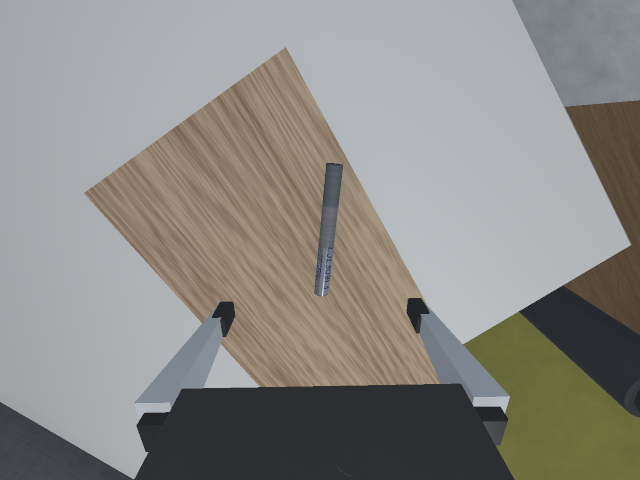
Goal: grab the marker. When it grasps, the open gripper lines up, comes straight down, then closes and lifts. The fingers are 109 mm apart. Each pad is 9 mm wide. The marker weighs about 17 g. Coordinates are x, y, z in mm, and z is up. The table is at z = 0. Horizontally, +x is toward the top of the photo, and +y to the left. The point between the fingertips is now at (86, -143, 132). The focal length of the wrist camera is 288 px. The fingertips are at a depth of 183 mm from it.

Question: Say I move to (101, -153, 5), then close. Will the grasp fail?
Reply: No

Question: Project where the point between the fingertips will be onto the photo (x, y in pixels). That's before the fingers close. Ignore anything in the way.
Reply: (329, 223)

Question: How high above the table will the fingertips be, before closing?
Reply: 5 mm
